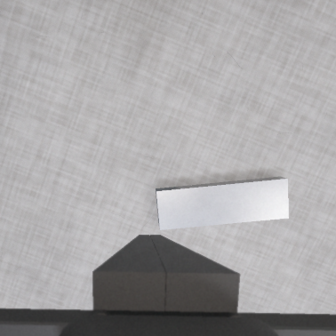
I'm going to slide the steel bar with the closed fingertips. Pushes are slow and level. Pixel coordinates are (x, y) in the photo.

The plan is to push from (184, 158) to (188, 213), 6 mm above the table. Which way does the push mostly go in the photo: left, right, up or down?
down

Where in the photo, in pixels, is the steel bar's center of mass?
(220, 203)

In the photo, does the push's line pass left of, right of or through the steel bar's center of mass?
Left of it

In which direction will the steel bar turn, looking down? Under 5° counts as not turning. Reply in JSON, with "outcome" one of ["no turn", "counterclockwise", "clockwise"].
{"outcome": "counterclockwise"}
